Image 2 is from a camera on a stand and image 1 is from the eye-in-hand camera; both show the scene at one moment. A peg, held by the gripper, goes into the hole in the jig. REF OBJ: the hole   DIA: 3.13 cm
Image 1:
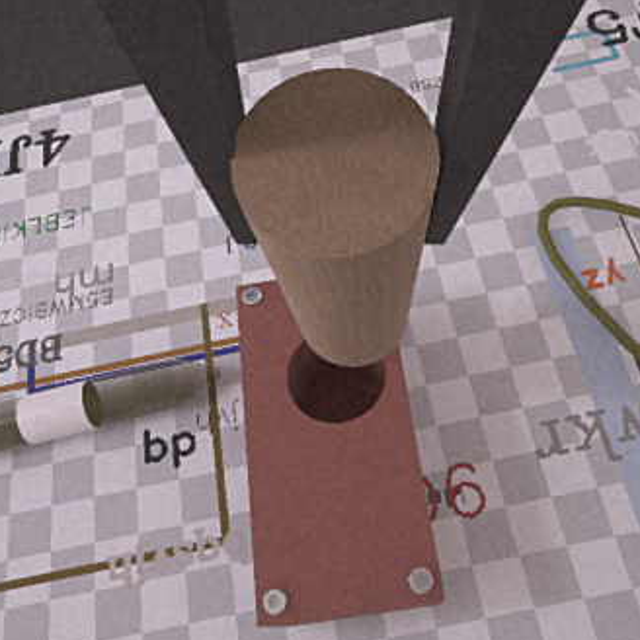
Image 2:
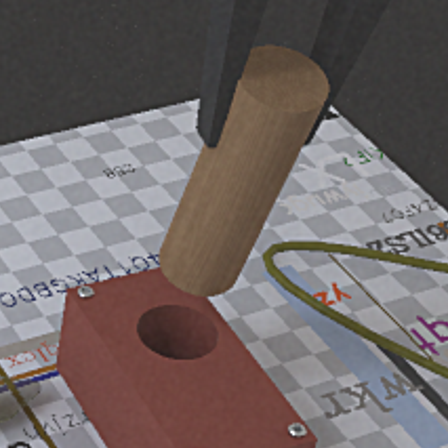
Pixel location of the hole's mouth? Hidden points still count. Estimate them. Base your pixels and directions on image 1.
(335, 374)
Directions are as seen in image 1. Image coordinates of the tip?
(353, 312)
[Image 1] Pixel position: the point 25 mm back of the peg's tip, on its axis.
(350, 287)
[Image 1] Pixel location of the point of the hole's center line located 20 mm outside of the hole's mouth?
(327, 350)
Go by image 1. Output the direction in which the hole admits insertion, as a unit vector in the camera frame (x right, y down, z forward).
[0.11, 0.45, 0.89]
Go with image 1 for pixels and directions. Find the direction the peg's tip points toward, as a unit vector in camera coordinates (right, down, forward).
[0.05, 0.27, 0.96]
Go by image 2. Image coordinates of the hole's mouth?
(177, 331)
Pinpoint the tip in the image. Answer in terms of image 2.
(198, 264)
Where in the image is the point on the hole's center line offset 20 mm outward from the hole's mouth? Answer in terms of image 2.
(186, 292)
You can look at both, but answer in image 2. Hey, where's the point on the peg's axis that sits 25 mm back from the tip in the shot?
(218, 220)
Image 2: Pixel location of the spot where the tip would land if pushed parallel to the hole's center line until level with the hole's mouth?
(187, 313)
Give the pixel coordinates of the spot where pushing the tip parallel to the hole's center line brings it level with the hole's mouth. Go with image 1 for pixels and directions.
(360, 345)
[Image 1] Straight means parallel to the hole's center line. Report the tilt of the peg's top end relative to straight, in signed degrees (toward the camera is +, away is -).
+11°
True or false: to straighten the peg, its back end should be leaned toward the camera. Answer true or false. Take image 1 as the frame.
false
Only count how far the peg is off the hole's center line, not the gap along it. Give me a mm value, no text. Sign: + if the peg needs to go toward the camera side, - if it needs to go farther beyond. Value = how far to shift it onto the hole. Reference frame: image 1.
7.2
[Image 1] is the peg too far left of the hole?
no
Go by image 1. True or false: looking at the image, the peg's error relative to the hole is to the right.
True
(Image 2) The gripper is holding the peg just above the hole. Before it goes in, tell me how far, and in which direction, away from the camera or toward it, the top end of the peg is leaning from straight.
8 degrees, toward the camera
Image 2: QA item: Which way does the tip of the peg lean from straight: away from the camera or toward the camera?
The tip leans 8° away from the camera.
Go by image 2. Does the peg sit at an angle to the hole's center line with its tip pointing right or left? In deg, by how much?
8 degrees left
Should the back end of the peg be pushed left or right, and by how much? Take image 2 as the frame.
Left, 8°
